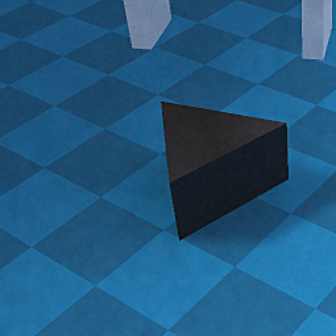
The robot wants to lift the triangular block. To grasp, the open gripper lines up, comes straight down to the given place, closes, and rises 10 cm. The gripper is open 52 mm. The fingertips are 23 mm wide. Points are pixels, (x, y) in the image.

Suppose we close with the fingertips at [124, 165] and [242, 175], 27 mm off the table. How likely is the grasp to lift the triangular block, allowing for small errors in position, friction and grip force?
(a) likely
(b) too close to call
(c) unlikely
b
